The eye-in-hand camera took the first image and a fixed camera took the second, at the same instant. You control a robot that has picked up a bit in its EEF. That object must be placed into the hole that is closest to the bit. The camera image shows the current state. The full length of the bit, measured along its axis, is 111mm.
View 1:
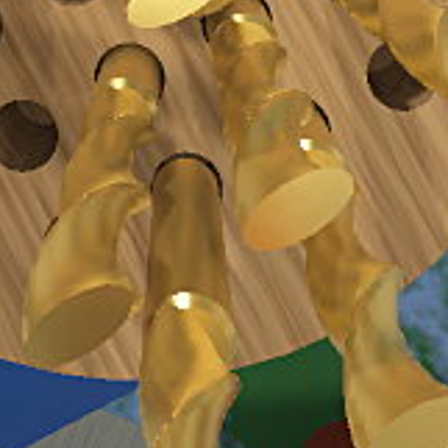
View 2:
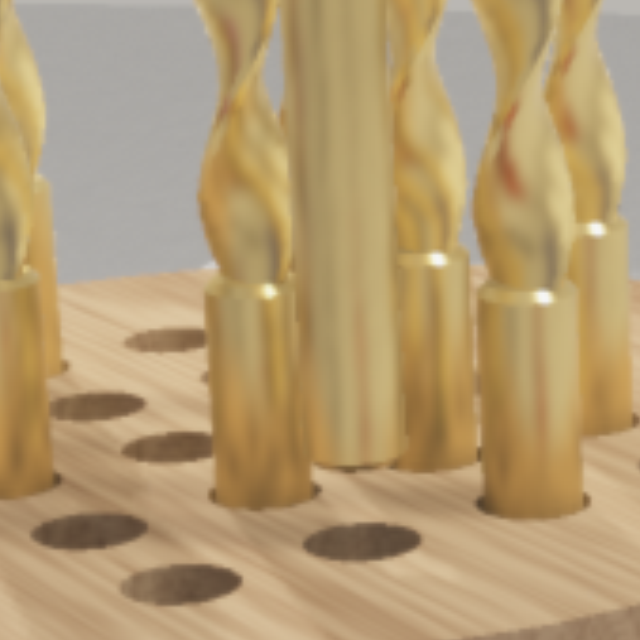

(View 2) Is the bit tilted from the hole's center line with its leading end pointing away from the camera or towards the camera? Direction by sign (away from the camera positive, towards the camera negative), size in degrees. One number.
-1
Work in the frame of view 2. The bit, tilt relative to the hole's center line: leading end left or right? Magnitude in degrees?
0 degrees
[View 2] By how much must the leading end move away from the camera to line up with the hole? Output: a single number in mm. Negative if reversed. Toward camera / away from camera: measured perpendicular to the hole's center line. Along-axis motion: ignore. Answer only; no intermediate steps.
-2.3
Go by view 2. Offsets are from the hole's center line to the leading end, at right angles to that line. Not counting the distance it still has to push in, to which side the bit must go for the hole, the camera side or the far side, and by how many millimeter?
To the camera side, 2.3 mm.
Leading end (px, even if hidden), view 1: [185, 189]
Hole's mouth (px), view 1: [186, 188]
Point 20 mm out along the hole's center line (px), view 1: [187, 237]
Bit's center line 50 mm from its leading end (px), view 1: [189, 346]
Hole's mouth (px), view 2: [362, 542]
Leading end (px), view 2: [355, 460]
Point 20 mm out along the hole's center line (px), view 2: [352, 338]
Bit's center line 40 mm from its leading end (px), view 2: [334, 43]
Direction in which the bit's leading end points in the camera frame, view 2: [0.05, 0.97, 0.24]
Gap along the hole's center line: 7.4 mm
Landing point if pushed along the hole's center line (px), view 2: [359, 534]
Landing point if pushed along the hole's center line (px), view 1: [185, 173]
